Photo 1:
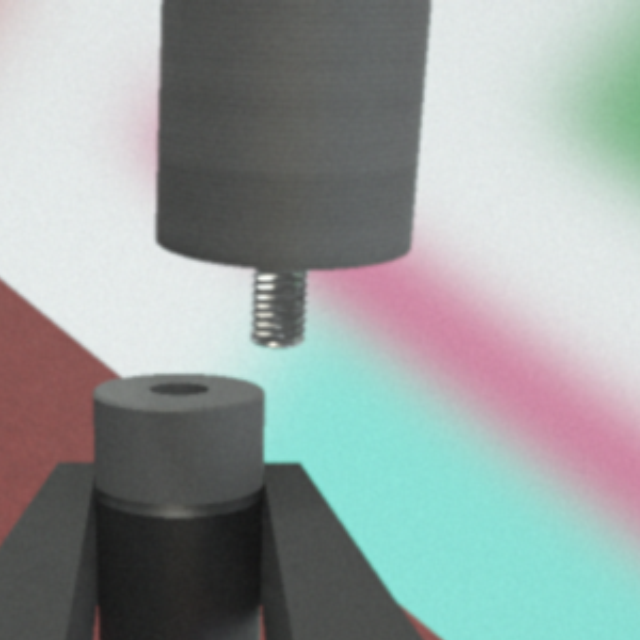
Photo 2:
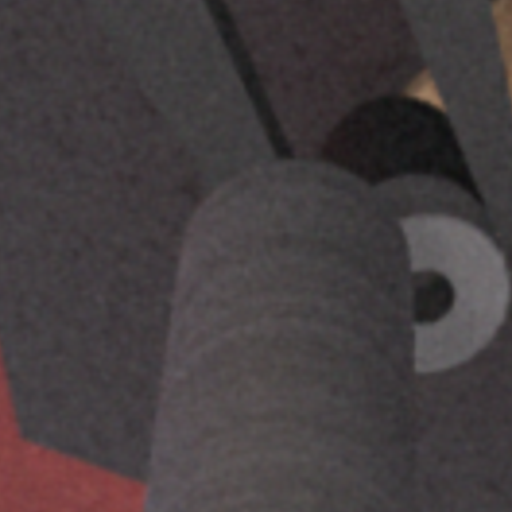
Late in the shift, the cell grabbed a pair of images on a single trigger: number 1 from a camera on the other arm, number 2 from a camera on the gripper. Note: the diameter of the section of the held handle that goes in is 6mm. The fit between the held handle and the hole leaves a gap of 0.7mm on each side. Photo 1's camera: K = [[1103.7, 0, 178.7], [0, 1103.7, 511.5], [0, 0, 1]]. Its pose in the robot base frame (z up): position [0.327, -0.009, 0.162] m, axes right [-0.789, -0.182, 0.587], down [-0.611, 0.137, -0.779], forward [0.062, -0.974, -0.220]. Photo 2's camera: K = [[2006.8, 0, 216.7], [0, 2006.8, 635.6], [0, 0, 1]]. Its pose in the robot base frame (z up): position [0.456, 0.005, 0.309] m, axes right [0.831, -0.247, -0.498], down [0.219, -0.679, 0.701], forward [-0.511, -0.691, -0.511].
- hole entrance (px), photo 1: (179,389)
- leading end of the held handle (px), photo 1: (276,340)
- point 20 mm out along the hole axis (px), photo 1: (179,217)
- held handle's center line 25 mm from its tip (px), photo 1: (290,83)
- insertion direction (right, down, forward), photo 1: [0.00, 0.95, 0.31]
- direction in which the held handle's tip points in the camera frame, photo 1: [-0.01, 0.90, 0.44]
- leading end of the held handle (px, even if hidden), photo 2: (295,245)
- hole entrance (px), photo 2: (424,297)
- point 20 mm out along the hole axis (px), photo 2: (443,374)
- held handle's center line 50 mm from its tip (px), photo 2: (287,408)
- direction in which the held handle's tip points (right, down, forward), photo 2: [0.05, -0.47, 0.88]
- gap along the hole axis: 9 mm
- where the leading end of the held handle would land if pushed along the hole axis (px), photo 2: (292,215)
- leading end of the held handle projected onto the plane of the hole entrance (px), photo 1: (274,421)
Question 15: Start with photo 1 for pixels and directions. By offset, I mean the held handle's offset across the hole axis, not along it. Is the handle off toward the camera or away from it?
toward
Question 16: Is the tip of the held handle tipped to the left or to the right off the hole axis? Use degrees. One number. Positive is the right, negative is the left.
-1
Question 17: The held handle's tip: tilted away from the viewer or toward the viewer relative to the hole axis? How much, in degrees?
away, 8 degrees
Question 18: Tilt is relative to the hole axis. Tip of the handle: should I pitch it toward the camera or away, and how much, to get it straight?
Toward, 8°
